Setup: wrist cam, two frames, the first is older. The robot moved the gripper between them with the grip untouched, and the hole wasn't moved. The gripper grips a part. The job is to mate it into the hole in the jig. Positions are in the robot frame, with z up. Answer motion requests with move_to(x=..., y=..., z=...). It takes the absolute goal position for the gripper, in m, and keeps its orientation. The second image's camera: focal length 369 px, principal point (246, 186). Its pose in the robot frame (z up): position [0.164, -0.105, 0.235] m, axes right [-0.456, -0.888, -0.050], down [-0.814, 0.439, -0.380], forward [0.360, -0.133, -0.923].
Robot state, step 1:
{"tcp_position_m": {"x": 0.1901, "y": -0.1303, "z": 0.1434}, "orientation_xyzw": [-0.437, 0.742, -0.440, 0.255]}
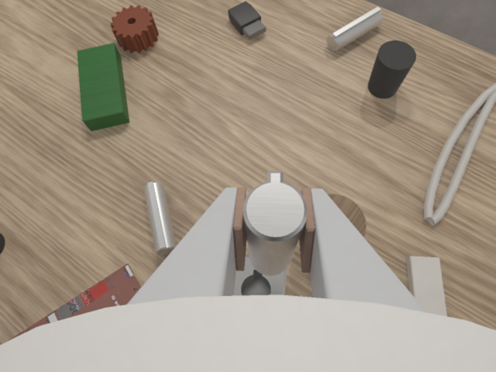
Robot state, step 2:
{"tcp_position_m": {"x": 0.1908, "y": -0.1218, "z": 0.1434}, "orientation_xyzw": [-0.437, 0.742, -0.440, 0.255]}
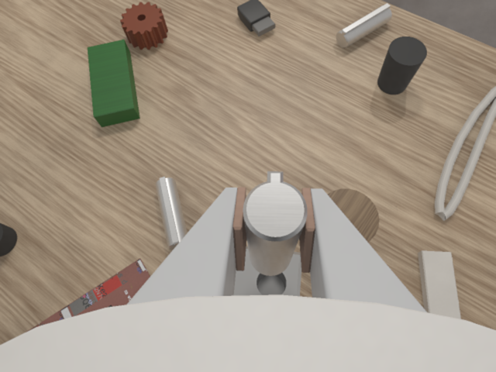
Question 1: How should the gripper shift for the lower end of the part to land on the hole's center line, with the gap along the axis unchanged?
move_to(x=0.1902, y=-0.1229, z=0.1434)
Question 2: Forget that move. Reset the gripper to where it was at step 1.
move_to(x=0.1901, y=-0.1303, z=0.1434)
